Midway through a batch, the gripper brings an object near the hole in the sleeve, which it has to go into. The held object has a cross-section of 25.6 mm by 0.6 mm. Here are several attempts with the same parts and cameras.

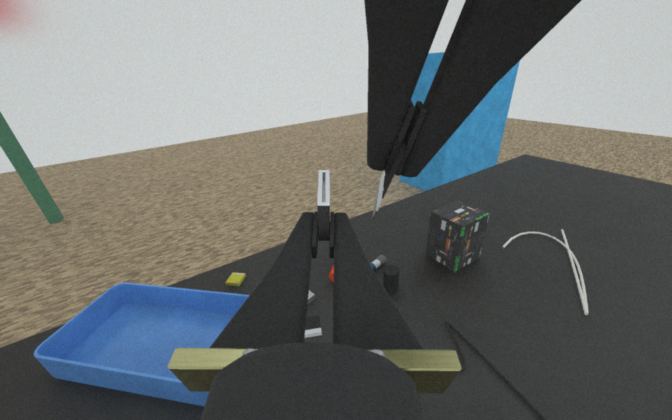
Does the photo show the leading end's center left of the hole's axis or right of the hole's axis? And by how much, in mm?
Right, 23.6 mm
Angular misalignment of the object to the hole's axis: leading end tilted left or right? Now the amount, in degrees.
Left, 15°
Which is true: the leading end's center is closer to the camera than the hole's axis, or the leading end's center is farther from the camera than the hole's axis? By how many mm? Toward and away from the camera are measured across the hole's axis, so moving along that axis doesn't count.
Closer, 21.4 mm
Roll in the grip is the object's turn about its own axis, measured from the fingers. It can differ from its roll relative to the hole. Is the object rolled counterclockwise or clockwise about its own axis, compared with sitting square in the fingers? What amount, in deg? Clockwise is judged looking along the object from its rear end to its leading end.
Clockwise, 9°
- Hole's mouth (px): (323, 185)
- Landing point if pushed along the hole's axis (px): (373, 215)

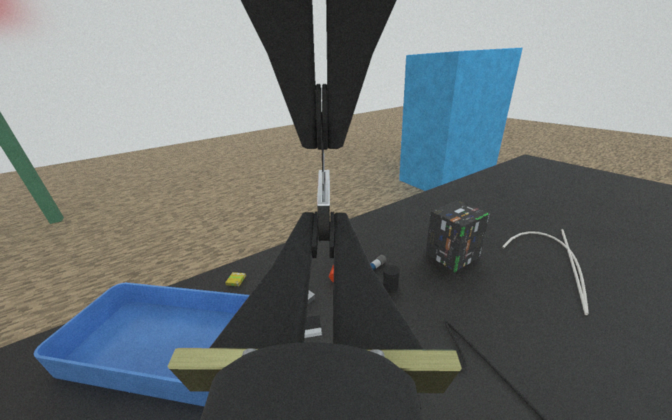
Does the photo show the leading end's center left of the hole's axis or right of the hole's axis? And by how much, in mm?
0.0 mm
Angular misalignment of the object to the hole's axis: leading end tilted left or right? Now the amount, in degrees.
0°
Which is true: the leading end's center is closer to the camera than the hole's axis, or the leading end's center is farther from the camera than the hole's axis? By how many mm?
0.0 mm
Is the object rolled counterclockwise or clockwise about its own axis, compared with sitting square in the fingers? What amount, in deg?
0°
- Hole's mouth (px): (323, 185)
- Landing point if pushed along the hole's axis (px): (323, 185)
